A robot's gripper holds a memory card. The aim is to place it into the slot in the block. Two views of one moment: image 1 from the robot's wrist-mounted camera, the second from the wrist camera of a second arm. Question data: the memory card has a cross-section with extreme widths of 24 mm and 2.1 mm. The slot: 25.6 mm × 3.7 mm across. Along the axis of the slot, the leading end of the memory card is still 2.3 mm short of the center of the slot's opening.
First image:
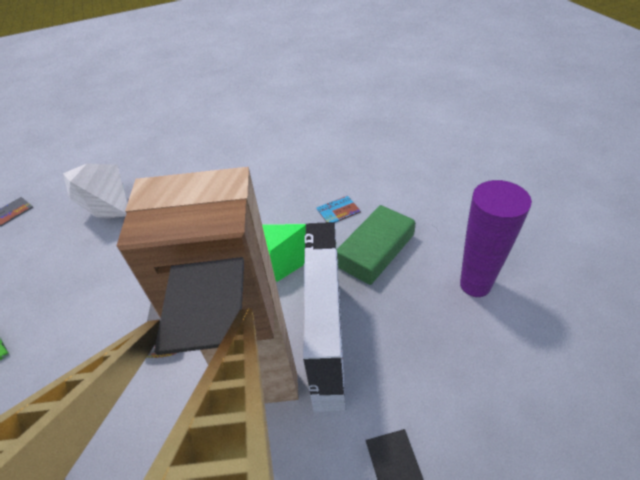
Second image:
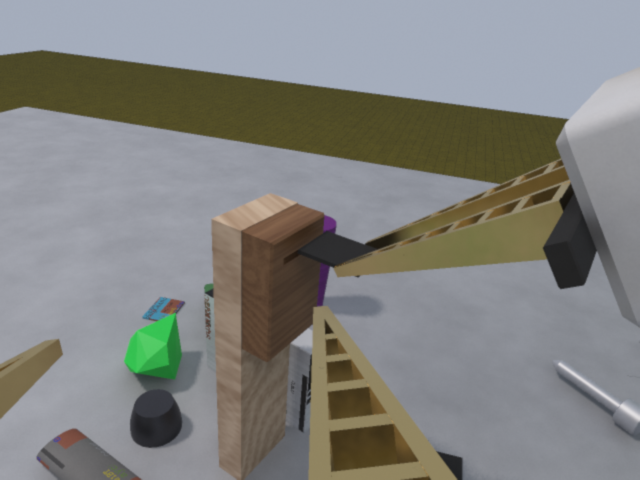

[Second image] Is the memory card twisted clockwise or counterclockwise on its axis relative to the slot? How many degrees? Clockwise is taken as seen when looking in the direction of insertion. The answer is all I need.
counterclockwise, 1°
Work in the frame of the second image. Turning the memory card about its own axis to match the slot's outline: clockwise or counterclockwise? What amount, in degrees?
clockwise, 1°
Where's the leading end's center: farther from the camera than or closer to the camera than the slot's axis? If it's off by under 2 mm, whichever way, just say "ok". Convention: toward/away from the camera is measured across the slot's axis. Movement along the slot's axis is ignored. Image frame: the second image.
farther
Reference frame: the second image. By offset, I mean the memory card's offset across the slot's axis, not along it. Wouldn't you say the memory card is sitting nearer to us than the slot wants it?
No
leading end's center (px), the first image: (207, 262)
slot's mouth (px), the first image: (192, 266)
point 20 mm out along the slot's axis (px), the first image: (184, 315)
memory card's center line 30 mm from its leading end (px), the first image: (198, 342)
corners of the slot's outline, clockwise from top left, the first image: (153, 267), (228, 258), (230, 265), (157, 273)
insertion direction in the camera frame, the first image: [-0.08, -0.72, 0.69]
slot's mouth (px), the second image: (300, 251)
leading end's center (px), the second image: (312, 241)
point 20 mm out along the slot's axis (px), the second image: (336, 265)
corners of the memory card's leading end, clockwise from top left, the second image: (297, 249), (326, 230), (326, 234), (297, 253)
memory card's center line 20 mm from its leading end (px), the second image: (348, 255)
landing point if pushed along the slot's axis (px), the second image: (308, 240)
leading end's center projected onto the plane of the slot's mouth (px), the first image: (208, 257)
